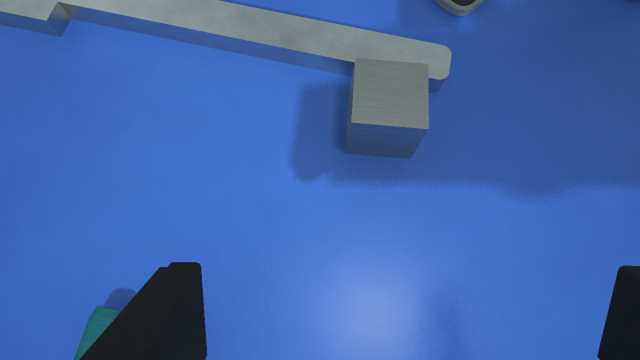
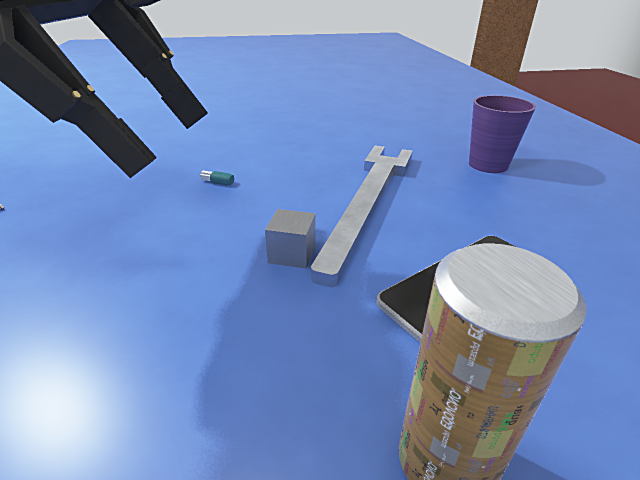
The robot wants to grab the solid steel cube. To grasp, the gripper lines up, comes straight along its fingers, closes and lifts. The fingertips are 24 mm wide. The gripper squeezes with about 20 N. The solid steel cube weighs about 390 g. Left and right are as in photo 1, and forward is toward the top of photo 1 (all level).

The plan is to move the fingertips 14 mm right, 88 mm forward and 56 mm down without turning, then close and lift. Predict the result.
The fingers miss it, and close on air.
